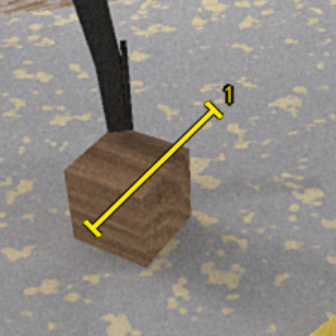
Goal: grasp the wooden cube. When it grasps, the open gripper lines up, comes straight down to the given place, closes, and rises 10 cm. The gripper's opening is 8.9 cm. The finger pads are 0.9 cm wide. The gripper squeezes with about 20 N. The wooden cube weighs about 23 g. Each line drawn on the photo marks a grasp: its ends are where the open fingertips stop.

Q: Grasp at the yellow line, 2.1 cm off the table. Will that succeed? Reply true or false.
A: true
